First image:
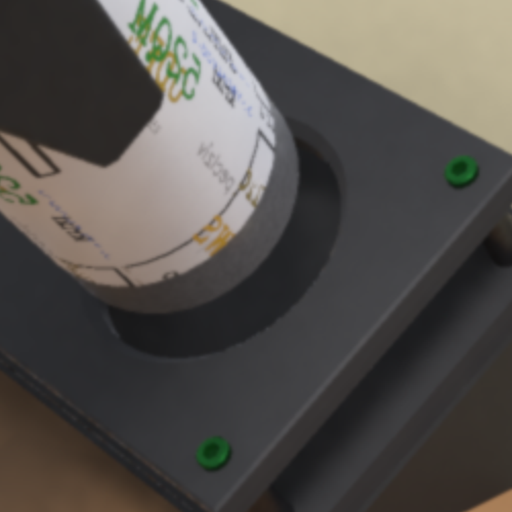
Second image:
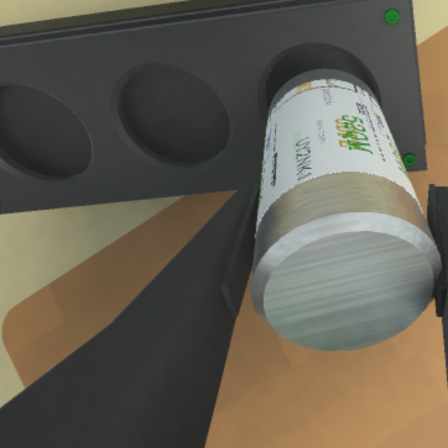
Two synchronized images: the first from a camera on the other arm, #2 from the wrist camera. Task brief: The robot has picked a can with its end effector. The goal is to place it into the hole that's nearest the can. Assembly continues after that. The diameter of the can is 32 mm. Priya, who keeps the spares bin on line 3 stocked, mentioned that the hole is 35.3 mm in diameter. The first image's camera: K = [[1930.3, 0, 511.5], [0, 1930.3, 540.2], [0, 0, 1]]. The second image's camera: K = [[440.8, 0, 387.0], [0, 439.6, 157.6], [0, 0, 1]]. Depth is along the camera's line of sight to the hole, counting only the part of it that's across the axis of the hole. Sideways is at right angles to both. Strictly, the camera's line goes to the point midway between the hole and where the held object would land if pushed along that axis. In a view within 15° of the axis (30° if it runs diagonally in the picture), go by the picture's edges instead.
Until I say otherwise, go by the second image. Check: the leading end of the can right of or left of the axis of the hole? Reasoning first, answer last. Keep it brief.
Leading end at (325, 119), hole at (319, 104)
Gap along the axis ≈ 10.4 mm
Pushed straight in, it lands at (329, 105)
Its miss has a component of 10.1 px right
Scale that way ≈ 3.27 px/mm
Offset = 10.1 / 3.27 = 3.1 mm
Final answer: Right
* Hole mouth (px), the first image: (210, 234)
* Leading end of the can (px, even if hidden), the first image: (181, 199)
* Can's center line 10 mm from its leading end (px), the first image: (146, 161)
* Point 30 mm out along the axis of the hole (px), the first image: (87, 83)
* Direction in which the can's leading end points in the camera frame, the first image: [0.25, 0.30, 0.92]
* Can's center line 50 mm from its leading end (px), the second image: (342, 232)
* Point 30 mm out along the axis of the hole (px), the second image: (301, 149)
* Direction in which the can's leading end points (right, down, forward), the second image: [-0.18, -0.51, 0.84]
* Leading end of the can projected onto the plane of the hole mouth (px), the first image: (221, 248)
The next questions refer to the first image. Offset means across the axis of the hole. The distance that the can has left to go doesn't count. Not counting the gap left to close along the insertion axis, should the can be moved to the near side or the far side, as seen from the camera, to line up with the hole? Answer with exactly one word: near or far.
far
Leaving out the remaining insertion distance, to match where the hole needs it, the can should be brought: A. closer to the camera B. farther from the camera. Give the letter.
B
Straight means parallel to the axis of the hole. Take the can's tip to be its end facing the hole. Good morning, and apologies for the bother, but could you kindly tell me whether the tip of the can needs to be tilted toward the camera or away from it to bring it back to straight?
Toward
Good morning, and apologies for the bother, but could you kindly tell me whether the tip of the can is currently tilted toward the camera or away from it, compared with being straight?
Away
